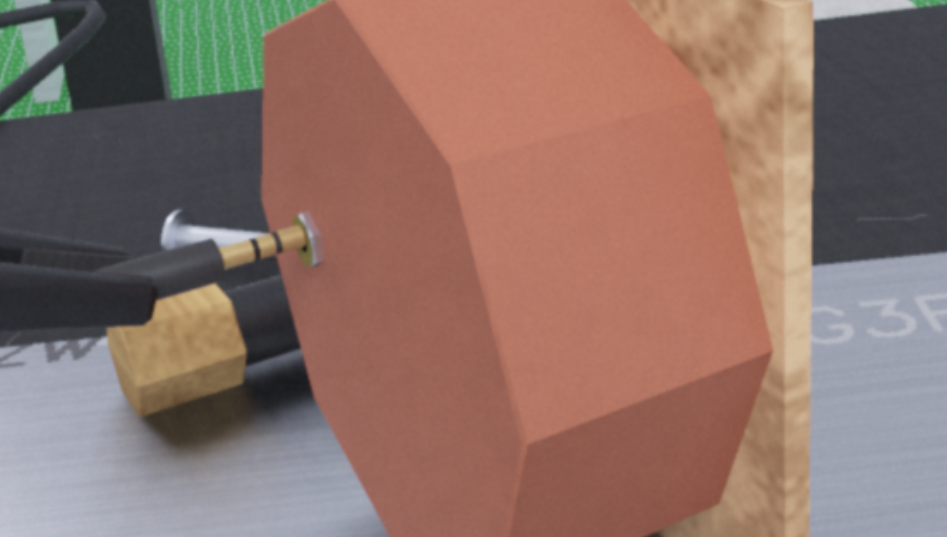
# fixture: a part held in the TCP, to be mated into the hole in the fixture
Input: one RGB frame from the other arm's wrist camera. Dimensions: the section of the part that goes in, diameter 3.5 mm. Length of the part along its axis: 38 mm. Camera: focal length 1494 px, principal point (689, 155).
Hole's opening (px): (302, 241)
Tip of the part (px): (303, 234)
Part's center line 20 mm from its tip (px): (178, 270)
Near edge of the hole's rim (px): (305, 240)
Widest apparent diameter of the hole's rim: 24 px
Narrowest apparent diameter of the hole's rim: 7 px
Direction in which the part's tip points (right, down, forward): [0.82, -0.24, 0.52]
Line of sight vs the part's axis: 74°
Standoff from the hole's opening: 0 mm
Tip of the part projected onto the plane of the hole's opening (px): (304, 234)
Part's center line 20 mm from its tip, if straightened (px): (177, 269)
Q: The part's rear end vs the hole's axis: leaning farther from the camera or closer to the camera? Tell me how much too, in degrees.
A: 0°
